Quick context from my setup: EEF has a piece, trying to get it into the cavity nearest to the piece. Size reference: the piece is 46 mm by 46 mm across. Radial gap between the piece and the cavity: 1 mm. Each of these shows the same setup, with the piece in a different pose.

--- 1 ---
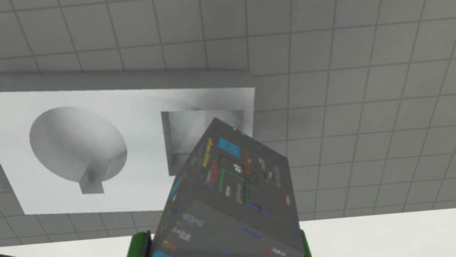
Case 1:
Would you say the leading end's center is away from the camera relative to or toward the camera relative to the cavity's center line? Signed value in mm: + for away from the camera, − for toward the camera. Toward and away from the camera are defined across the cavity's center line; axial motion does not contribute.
1.4
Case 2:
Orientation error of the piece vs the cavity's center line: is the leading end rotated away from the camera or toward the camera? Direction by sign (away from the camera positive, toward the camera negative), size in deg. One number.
3
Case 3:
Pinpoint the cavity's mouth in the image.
(204, 145)
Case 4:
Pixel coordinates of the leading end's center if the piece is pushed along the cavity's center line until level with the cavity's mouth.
(228, 146)
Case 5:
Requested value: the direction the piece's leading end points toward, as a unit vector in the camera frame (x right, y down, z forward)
[0.07, -0.47, 0.88]

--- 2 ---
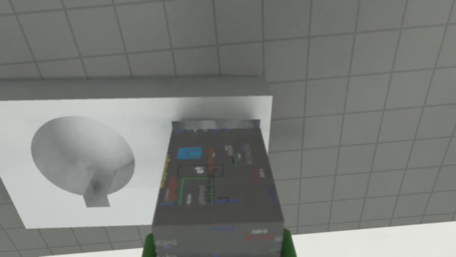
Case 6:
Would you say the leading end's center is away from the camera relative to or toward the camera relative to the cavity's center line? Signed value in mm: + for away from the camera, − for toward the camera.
0.0
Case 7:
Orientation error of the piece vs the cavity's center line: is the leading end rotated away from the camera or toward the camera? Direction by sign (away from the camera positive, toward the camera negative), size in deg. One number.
0
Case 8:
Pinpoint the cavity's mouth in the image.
(216, 156)
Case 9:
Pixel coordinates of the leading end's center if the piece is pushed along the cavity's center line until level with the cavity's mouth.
(216, 156)
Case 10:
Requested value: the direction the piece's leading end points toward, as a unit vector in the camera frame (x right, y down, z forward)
[-0.04, -0.52, 0.85]

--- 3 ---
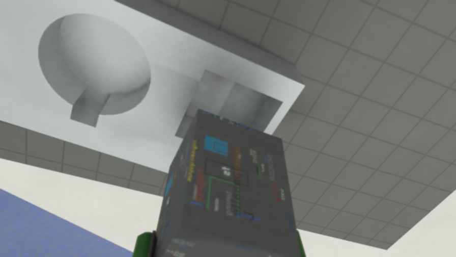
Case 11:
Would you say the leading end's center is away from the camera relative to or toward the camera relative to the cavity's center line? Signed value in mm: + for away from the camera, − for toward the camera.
7.3
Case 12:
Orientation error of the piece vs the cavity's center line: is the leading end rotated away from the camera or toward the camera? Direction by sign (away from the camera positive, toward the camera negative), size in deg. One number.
-6
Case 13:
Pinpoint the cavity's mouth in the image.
(227, 119)
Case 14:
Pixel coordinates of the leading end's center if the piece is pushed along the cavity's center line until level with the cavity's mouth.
(222, 129)
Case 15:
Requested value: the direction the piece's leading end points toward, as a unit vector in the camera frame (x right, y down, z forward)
[0.02, -0.66, 0.75]

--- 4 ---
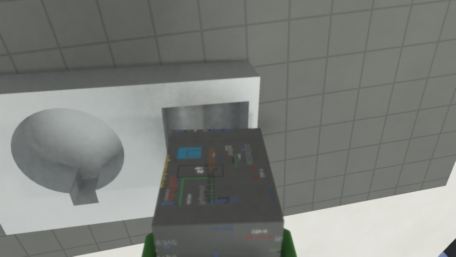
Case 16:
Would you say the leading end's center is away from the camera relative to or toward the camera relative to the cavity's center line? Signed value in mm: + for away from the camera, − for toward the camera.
7.2
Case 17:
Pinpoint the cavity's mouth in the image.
(207, 141)
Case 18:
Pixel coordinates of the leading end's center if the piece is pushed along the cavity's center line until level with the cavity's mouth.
(213, 150)
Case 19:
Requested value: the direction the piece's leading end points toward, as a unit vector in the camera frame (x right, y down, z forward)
[-0.04, -0.52, 0.85]

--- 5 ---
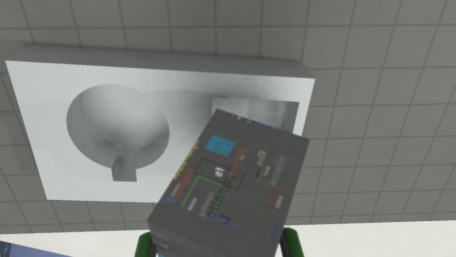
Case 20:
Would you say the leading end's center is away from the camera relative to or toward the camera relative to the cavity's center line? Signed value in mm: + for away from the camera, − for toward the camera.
-2.7
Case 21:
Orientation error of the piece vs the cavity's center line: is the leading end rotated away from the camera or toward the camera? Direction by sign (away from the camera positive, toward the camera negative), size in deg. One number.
-10
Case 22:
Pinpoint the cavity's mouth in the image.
(251, 136)
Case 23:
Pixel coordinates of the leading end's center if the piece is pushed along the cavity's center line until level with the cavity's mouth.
(251, 132)
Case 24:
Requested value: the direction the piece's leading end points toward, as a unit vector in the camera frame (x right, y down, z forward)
[0.38, -0.67, 0.63]

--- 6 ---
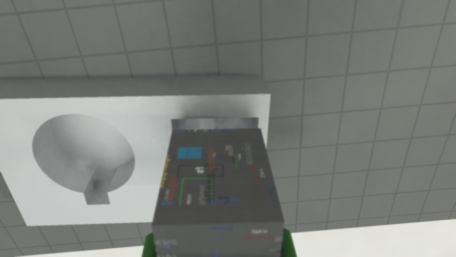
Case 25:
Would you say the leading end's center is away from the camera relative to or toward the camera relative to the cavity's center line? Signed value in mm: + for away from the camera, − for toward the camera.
-0.1
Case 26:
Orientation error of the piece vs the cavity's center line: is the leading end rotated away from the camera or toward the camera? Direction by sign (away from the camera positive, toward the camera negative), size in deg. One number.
0
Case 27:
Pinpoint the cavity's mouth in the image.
(215, 153)
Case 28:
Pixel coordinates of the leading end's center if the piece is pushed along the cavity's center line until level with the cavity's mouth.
(217, 153)
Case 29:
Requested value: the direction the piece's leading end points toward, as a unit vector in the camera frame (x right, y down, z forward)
[-0.04, -0.52, 0.85]
